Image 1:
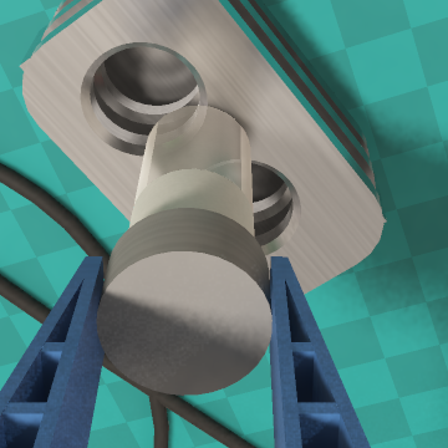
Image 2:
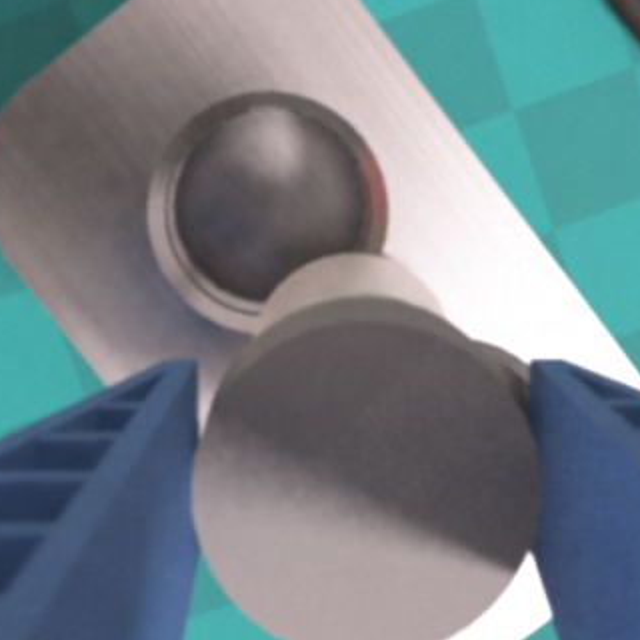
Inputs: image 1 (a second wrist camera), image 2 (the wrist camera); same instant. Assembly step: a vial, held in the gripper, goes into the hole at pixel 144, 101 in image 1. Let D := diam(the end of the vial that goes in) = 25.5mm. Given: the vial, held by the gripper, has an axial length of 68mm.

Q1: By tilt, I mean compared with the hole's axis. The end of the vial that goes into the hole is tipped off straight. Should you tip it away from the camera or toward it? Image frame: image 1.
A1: toward

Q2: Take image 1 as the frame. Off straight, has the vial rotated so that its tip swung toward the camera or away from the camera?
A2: Away from the camera

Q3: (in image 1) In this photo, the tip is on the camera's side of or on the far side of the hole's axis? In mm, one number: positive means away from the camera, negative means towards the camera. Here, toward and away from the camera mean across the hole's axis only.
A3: 10.6

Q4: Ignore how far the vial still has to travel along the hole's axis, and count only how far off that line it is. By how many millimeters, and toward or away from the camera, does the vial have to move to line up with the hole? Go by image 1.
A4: 10.6 mm toward the camera.

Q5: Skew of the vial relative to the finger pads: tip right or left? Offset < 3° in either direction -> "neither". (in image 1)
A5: neither
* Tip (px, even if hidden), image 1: (198, 151)
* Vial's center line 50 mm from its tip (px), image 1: (189, 266)
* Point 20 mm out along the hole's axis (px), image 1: (133, 141)
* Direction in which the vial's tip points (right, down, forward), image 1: [-0.01, -0.40, 0.91]
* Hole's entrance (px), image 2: (452, 453)
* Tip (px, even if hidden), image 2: (352, 353)
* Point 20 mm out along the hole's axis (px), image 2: (469, 485)
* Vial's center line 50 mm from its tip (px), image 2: (361, 445)
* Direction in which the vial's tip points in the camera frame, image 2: [0.01, -0.22, 0.98]
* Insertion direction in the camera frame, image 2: [-0.01, -0.16, 0.99]
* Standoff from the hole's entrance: 0.8 mm
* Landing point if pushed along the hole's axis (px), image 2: (352, 352)
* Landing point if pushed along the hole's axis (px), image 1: (198, 150)

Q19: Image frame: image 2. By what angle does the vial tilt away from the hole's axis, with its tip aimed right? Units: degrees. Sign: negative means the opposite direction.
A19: 1
